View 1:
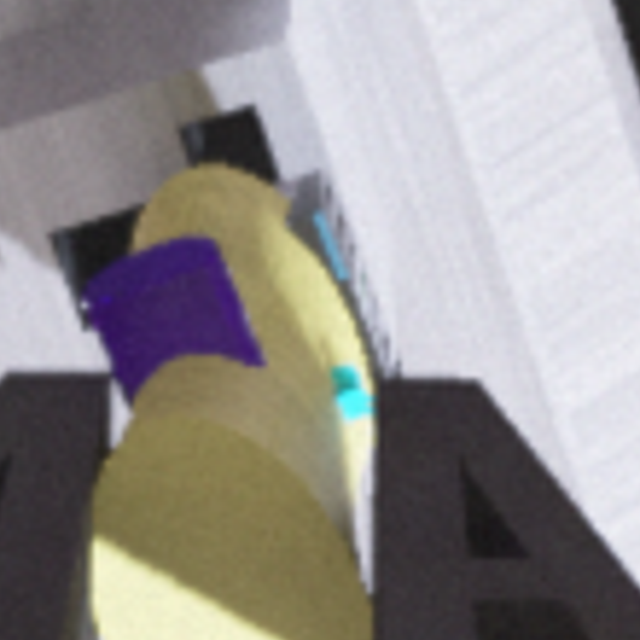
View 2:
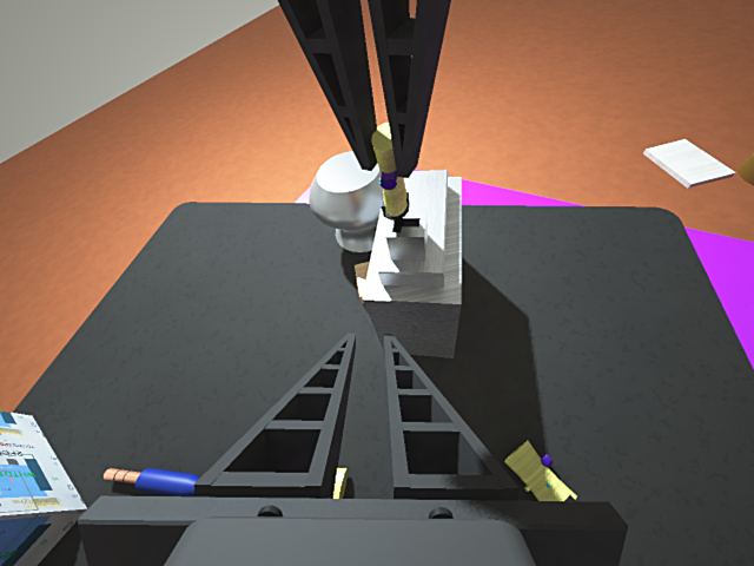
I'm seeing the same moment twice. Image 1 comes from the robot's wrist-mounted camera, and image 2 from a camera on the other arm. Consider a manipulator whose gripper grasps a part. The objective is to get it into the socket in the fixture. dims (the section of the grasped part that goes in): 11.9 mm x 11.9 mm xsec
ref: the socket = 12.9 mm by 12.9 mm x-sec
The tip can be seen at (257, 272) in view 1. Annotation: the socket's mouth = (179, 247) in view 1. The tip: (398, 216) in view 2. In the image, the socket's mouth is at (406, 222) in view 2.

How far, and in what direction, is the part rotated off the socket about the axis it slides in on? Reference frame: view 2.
2.8 degrees counterclockwise
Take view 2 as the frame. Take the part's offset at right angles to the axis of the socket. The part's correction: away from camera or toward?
Toward the camera.
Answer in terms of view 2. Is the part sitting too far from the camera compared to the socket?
Yes
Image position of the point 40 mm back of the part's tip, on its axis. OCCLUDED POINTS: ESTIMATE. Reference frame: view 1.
(235, 615)
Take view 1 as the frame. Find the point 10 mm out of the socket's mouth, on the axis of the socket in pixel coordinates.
(170, 317)
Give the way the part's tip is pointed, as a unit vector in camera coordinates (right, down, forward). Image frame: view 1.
[-0.01, -0.21, 0.98]
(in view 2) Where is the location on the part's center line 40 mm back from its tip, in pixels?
(386, 136)
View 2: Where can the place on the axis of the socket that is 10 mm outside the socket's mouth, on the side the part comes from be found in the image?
(404, 207)
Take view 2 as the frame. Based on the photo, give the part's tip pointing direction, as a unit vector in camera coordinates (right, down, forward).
[0.16, 0.56, 0.82]
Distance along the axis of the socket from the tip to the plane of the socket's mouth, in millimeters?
2.9 mm
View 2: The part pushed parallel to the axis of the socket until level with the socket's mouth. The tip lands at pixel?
(398, 220)
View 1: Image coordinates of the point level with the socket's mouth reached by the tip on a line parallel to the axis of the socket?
(259, 252)
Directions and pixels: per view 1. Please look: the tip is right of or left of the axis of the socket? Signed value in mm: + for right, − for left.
4.3
